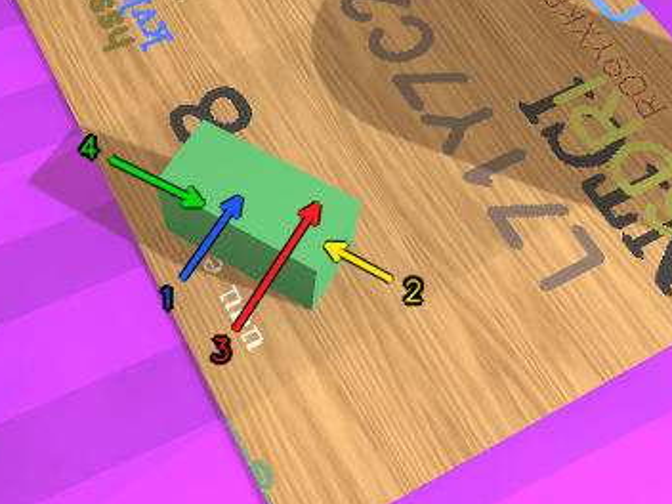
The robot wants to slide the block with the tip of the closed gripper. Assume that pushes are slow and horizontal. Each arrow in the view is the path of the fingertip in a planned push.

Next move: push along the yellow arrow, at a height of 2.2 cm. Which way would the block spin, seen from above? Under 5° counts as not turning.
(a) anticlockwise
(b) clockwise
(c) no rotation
c
